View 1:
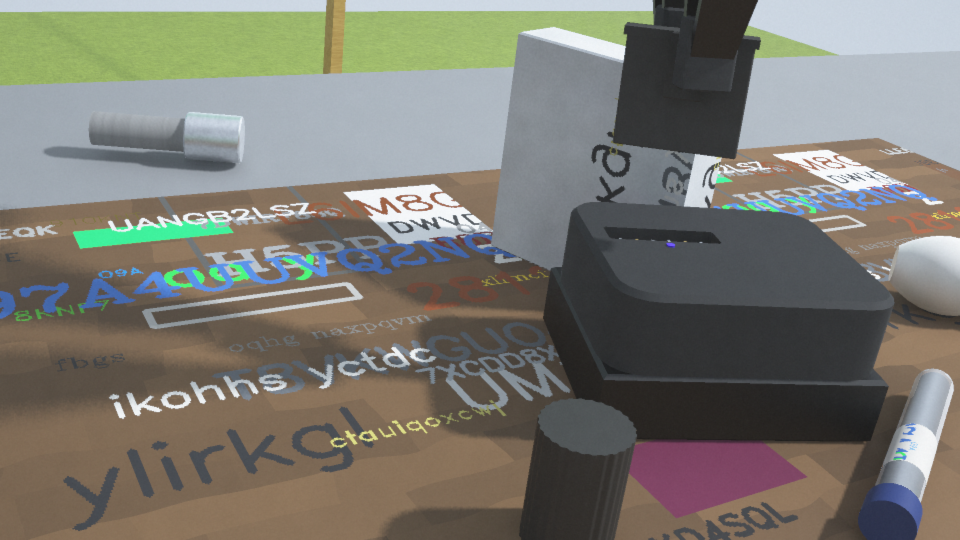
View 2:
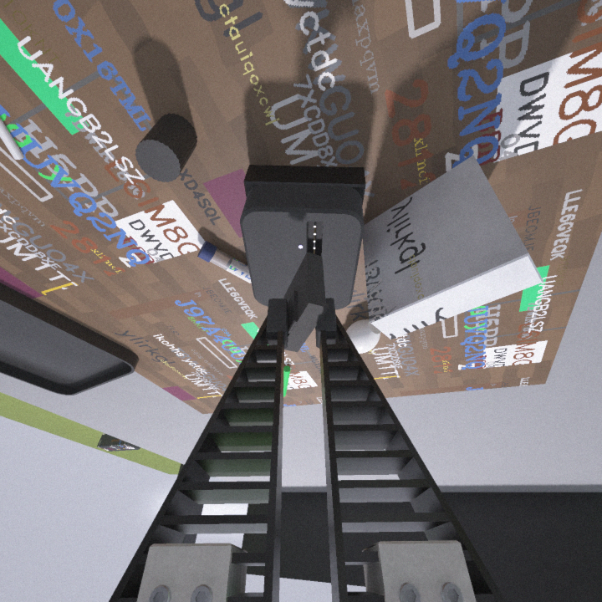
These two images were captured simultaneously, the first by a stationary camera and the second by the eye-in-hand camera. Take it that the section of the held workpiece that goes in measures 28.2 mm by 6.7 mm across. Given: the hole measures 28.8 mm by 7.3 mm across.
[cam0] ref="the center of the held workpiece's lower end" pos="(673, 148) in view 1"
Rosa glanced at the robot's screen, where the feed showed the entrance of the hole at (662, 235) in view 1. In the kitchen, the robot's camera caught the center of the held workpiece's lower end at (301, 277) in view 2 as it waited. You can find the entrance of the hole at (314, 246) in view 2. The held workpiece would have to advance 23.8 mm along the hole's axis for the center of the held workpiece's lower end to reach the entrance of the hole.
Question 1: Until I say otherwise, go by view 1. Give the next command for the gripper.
Tilt the held workpiece's rear end 2.6 degrees right and 3.9 degrees towards the camera, pivoting on its leading end. Turn it 21.7 degrees counterclockwise, as seen from its rear end. Move the held workpiece 1.5 mm right and 5.2 mm away from the camera. Then guide it straight in.
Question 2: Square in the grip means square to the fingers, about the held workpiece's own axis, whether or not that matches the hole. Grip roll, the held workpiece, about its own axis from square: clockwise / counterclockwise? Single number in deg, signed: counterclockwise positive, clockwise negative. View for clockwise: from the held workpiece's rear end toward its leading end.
-21.7
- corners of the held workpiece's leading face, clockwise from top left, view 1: (615, 137), (735, 153), (735, 159), (612, 143)
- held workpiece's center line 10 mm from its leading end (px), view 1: (680, 105)
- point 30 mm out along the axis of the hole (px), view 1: (686, 118)
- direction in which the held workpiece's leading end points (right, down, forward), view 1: [-0.09, 0.93, 0.35]
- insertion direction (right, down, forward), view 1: [-0.11, 0.90, 0.42]
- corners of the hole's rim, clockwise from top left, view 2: (306, 221), (323, 221), (320, 269), (306, 268)
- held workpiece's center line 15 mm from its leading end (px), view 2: (302, 305)
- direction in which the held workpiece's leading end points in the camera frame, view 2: [-0.01, -0.76, 0.65]
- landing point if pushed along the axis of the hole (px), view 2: (305, 241)
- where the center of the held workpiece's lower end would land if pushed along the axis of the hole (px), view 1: (654, 241)
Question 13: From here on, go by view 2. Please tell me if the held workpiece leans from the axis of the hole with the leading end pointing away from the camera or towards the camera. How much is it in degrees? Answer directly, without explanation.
1.2 degrees away
